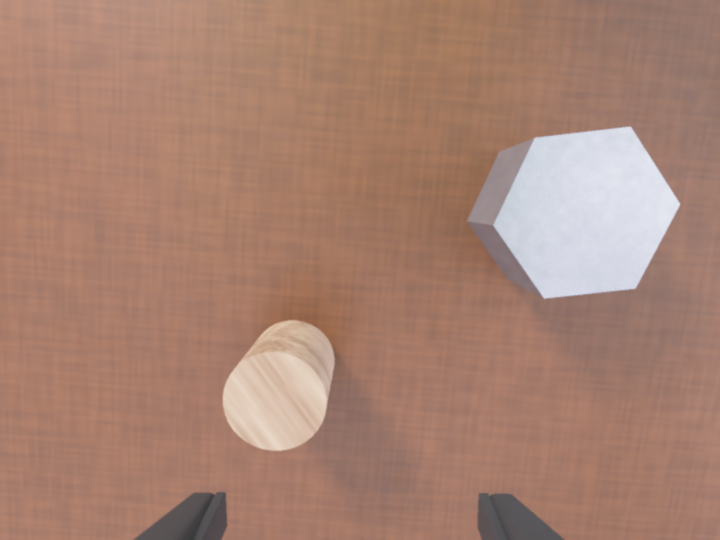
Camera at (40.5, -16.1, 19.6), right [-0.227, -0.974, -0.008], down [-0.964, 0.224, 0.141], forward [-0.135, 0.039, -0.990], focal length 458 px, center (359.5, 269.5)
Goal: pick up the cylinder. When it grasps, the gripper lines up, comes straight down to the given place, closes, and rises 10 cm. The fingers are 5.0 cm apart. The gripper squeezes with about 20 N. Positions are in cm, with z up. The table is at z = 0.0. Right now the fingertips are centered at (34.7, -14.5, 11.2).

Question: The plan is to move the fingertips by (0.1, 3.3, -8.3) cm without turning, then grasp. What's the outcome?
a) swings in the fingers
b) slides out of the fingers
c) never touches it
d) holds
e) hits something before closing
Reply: d

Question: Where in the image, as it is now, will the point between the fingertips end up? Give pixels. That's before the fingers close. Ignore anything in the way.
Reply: (271, 382)

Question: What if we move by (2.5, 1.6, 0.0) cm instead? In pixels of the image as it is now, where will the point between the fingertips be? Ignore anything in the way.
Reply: (239, 408)

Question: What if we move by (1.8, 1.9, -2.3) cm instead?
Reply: (264, 398)
